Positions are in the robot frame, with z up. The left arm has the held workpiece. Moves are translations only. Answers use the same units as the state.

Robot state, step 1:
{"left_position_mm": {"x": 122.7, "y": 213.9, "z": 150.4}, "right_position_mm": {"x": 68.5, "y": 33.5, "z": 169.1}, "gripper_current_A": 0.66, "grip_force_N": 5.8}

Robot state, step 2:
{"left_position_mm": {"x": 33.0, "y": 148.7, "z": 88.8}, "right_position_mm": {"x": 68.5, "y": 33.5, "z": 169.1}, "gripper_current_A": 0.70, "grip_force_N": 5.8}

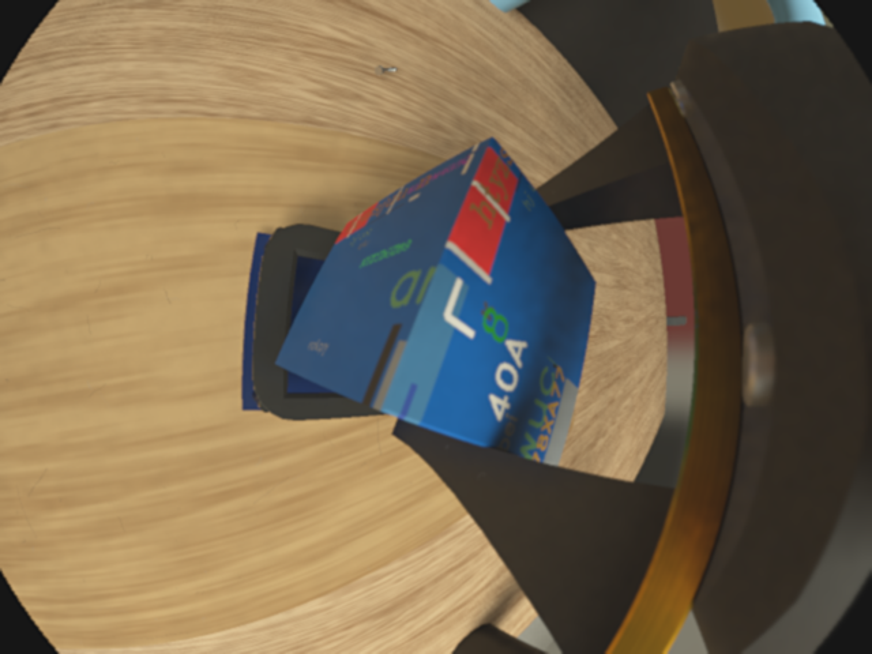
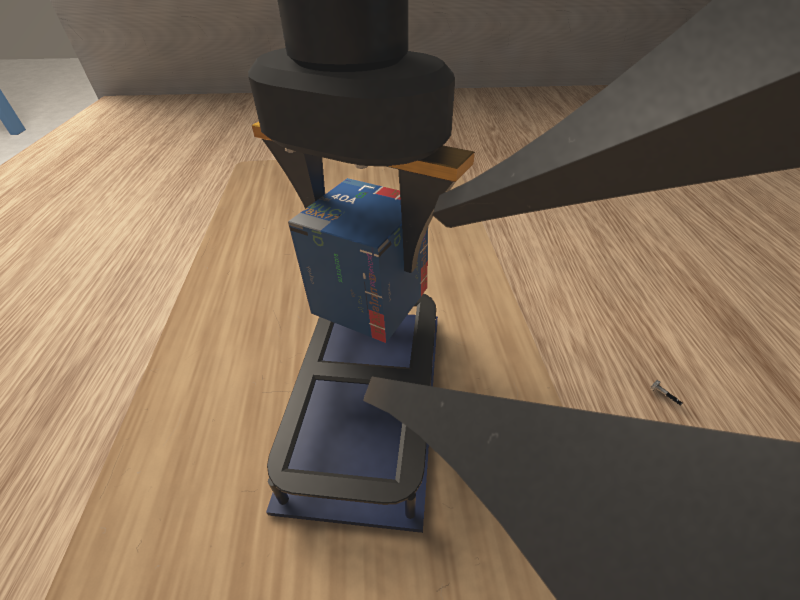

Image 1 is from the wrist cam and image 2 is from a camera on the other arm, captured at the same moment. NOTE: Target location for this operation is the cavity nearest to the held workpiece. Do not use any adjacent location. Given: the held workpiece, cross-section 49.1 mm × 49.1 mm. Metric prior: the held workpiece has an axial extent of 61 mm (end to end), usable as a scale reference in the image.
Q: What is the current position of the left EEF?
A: {"x": 33.0, "y": 148.7, "z": 88.8}
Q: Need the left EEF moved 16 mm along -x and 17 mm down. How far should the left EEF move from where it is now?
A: {"x": -16.0, "y": 0.0, "z": -17.0}
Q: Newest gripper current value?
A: 0.70 A
